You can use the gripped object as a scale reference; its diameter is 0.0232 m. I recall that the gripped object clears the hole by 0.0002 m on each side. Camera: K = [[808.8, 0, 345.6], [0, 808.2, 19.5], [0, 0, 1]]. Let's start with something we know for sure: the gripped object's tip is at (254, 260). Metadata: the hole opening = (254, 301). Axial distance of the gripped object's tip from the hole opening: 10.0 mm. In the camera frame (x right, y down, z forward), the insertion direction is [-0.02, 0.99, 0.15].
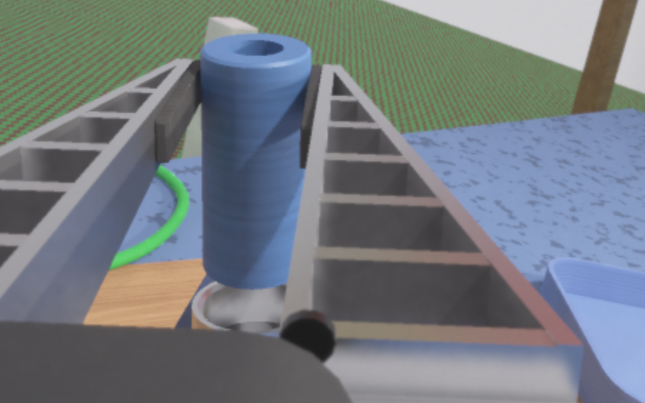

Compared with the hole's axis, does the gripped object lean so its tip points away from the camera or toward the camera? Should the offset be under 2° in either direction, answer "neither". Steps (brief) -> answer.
Tip at (254, 260)
50 mm back along its center line: (256, 49)
If it were straight, that would be at (255, 43)
The difference has a component of 4.7 px toward the camera
At about 0.85 px/mm, that's 4.7 / 0.85 = 5.5 mm
Its back end leans asin(5.5 / 50) = 6° that way, so its tip points away from the camera
Answer: Away
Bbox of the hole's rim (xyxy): [202, 277, 306, 328]
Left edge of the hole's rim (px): (202, 303)
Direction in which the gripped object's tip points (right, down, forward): [-0.04, 0.97, 0.26]
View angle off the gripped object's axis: 59°
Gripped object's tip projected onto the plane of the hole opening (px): (254, 301)
